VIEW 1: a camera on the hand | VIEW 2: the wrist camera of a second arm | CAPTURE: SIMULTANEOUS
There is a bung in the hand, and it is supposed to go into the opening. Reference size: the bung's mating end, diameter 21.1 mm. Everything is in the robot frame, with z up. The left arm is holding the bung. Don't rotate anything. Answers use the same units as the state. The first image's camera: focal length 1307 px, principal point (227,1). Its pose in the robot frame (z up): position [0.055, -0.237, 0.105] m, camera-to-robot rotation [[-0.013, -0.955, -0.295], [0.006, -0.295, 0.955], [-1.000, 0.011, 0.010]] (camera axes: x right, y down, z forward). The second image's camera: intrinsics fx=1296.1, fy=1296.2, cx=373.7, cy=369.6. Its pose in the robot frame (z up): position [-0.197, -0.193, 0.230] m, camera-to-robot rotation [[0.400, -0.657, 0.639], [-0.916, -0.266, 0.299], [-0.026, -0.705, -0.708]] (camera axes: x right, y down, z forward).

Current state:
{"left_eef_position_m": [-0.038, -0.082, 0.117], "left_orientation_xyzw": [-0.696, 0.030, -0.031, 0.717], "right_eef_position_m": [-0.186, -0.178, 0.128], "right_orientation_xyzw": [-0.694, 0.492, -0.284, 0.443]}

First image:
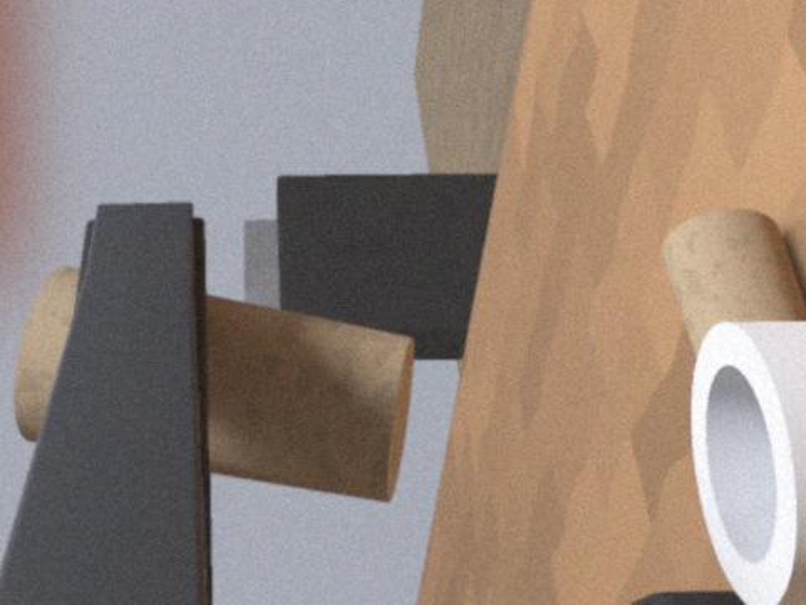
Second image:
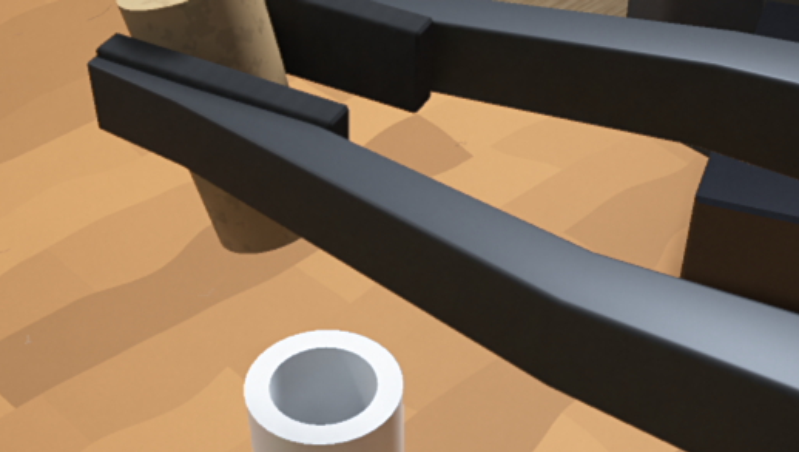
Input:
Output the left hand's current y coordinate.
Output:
-0.082 m

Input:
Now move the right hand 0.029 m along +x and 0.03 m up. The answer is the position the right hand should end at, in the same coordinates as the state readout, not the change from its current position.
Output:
[-0.157, -0.178, 0.158]
